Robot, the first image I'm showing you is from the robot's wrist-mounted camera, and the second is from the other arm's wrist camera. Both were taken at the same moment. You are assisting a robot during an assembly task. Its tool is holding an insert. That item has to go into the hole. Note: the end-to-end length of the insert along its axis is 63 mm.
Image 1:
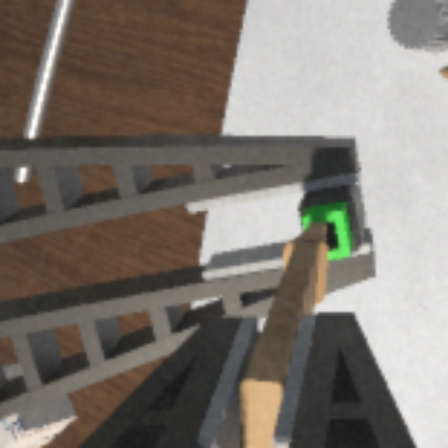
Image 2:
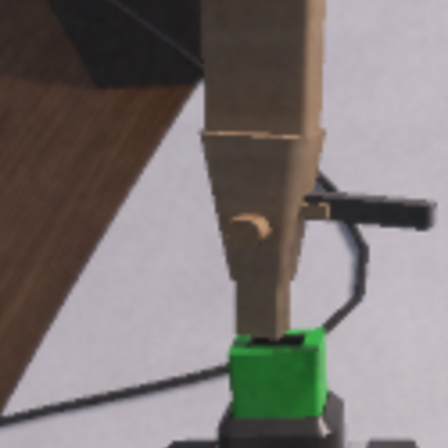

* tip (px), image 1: [316, 234]
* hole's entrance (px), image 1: [326, 236]
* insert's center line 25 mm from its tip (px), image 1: [300, 290]
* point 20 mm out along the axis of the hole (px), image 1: [314, 274]
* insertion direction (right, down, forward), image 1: [0.02, -0.40, 0.91]
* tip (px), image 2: [263, 332]
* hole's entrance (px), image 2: [277, 340]
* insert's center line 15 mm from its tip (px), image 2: [262, 165]
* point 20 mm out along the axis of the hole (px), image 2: [266, 118]
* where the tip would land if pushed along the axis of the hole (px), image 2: [263, 345]
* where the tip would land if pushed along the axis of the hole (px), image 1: [317, 232]
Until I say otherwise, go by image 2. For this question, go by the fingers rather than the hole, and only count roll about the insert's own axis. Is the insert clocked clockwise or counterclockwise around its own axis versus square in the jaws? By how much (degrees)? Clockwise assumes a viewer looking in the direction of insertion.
Hard to tell from this view: probably between 16 degrees clockwise and 11 degrees counterclockwise. I'd look again from closer, or from another side.
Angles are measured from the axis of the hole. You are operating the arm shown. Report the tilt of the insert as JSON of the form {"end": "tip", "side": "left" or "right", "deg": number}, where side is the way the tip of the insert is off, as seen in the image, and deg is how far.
{"end": "tip", "side": "left", "deg": 3}
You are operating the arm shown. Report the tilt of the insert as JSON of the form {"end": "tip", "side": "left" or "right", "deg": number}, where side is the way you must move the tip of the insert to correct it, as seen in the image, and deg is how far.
{"end": "tip", "side": "right", "deg": 3}
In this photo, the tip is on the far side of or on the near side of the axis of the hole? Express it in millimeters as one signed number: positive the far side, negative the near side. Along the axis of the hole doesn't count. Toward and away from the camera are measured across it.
-1.1
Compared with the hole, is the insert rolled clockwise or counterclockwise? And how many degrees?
Hard to tell from this view: probably between 36 degrees clockwise and 8 degrees clockwise. I'd look again from closer, or from another side.
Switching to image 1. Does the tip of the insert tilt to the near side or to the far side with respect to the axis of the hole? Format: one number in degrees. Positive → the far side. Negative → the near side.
-2
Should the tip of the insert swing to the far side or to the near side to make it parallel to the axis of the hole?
far side
